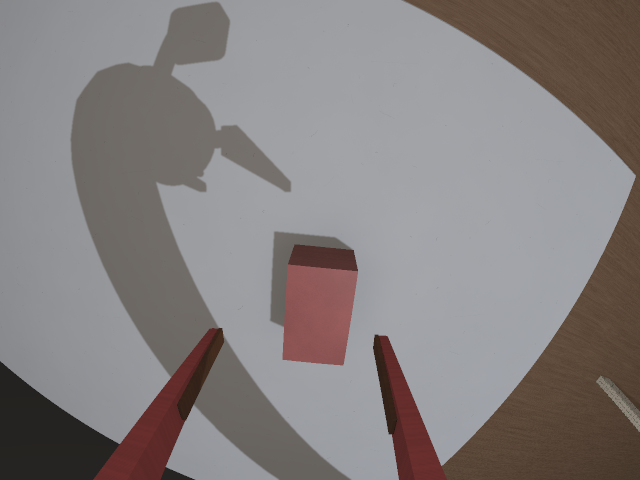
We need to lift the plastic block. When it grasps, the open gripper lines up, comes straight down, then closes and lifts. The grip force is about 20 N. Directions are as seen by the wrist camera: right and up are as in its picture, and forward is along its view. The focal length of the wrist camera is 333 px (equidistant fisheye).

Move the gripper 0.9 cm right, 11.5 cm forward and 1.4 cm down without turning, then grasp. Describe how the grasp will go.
It's held firmly, and lifts cleanly.
